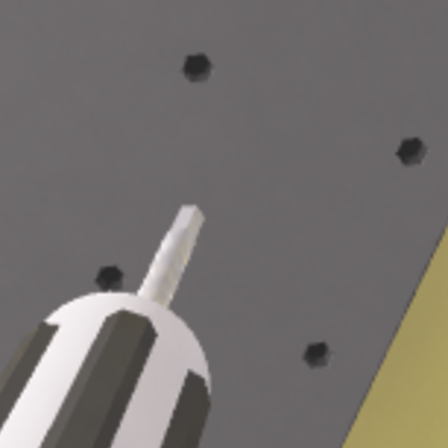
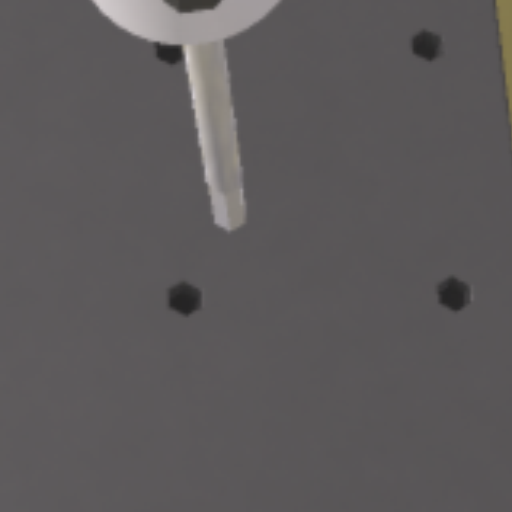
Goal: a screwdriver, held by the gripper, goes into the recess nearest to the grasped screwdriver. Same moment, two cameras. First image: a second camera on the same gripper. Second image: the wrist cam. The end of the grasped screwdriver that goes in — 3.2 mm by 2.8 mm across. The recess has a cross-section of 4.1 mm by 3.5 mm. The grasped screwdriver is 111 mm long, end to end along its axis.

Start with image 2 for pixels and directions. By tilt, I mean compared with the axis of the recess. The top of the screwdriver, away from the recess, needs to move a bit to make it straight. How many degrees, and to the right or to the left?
8.6° to the right
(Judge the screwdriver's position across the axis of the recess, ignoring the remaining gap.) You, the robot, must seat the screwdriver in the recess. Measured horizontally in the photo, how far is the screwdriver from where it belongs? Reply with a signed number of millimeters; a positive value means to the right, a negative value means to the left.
+2.2 mm
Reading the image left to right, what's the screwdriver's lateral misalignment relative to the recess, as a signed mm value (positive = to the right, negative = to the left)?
+2.2 mm
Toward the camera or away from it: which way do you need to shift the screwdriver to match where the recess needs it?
Away
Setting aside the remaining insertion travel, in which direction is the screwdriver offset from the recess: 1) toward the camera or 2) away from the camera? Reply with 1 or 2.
1
